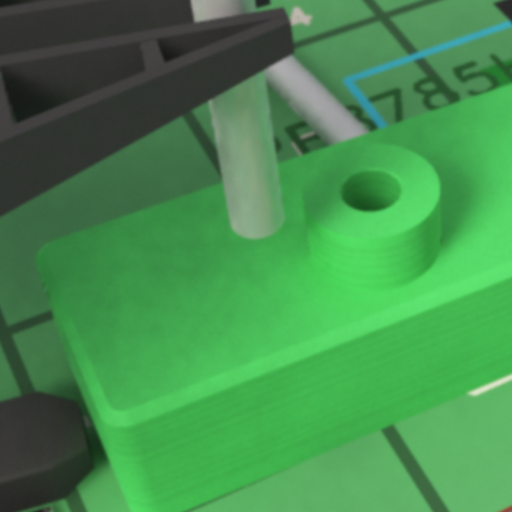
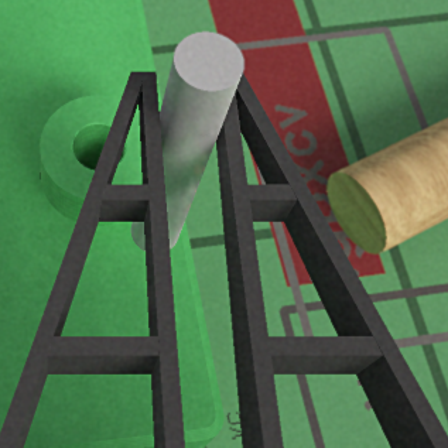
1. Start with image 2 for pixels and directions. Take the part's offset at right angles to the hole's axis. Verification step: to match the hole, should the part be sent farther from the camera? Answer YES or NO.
YES
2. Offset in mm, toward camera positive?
18.7 mm
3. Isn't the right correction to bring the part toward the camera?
No
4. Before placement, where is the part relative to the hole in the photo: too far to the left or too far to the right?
It's too far to the right.
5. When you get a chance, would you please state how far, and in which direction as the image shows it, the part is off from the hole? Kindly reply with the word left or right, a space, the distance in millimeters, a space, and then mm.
right 12.6 mm
